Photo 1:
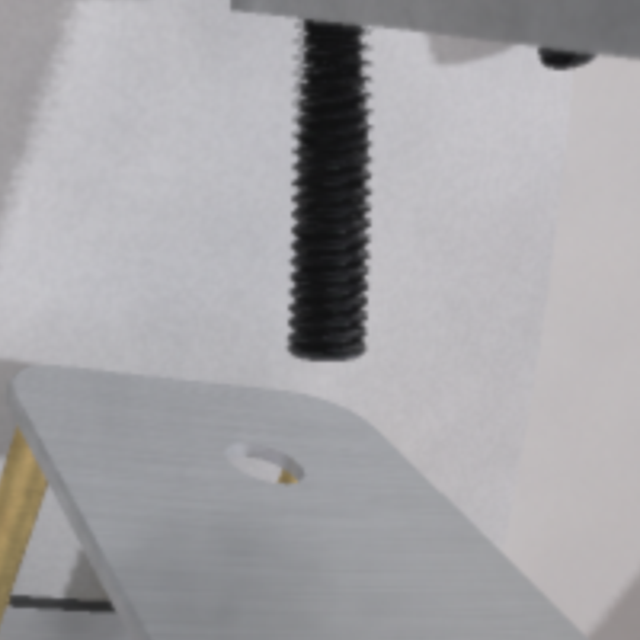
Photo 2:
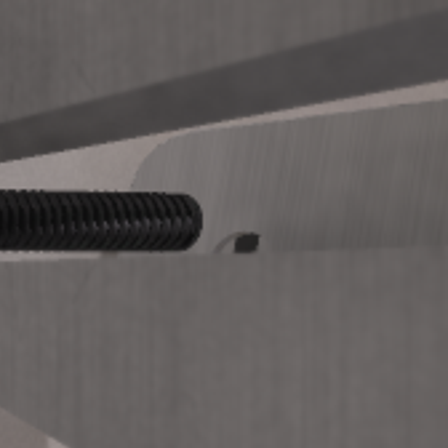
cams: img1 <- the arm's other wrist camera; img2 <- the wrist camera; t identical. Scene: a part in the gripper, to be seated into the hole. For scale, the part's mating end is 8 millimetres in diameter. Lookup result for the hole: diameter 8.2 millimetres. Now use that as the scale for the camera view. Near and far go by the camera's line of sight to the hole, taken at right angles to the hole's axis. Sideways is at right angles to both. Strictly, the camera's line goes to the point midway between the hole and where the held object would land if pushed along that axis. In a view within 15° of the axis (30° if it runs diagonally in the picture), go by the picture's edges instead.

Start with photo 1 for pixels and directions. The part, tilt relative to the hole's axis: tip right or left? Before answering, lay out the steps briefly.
Tip at (326, 352)
30 mm back along its center line: (332, 38)
If it were straight, that would be at (423, 51)
The difference has a component of 91.1 px left
At about 10.63 px/mm, that's 91.1 / 10.63 = 8.6 mm
Its tail end leans asin(8.6 / 30) = 17° that way, so its tip points right
Answer: Right
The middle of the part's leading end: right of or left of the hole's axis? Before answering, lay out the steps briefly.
Tip at (326, 352), hole at (265, 463)
Gap along the axis ≈ 12.3 mm
Pushed straight in, it lands at (285, 464)
Its miss has a component of 18.7 px right
Scale that way ≈ 10.02 px/mm
Offset = 18.7 / 10.02 = 1.9 mm
Answer: Right
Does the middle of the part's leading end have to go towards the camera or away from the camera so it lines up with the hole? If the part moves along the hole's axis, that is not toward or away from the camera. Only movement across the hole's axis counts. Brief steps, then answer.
Photo 1: tip at (326, 352), hole at (265, 463)
Photo 2: tip at (180, 222), hole at (239, 260)
Let g be the gap along the axis, d the offset away from photo 1's camera, and s the offset to the right in photo 1
s ≈ 1.9 mm
In photo 1 it looks 11.9 mm out along the axis: 0.92 g + 0.39 d = 11.9
In photo 2 it looks 7.8 mm out along the axis: 0.58 g + 0.79 d - 0.22 s = 7.8
Solving: g = 12.4 mm, d = 1.3 mm
Answer: Towards
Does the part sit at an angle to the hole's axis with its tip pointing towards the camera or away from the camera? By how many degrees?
Towards, 2 degrees
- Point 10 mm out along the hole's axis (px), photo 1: (298, 372)
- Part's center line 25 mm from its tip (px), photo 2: (8, 220)
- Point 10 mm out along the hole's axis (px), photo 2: (190, 244)
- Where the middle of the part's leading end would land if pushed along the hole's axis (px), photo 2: (241, 244)
